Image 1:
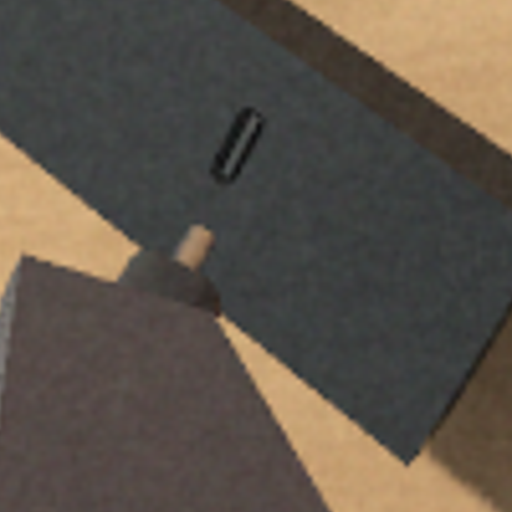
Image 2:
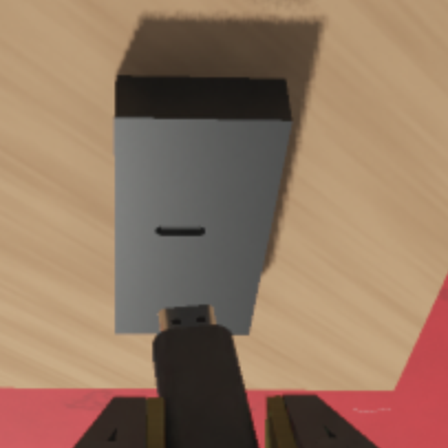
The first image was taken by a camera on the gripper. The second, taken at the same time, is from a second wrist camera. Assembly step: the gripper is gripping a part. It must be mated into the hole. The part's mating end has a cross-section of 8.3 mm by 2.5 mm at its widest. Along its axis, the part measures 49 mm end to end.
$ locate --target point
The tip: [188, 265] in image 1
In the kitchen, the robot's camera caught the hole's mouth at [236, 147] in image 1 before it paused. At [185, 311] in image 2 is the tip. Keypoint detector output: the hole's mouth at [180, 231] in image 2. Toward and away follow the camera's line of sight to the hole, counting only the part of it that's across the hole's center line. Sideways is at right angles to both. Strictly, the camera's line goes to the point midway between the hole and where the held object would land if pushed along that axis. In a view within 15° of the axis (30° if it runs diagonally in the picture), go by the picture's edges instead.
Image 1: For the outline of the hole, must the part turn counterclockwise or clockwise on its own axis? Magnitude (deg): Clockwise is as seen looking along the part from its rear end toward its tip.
clockwise, 3°
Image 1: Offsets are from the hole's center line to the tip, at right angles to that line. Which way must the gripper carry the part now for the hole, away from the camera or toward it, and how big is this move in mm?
Away from the camera, 2.4 mm.
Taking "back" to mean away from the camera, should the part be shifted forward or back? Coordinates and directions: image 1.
back
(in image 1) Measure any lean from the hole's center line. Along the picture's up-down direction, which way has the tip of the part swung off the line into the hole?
Upward
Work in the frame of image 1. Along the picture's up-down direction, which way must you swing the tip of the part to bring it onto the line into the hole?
Downward
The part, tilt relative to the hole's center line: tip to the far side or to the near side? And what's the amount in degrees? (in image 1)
far side, 1°
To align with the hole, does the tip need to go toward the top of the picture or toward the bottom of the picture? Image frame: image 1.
up
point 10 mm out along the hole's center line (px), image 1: [185, 180]
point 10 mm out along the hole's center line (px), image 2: [181, 280]
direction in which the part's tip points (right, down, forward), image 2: [-0.11, -0.56, 0.82]
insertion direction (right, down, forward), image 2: [-0.01, -0.74, 0.67]
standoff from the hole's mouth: 19.9 mm
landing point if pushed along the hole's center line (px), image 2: [182, 207]
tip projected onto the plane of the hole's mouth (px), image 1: [292, 189]
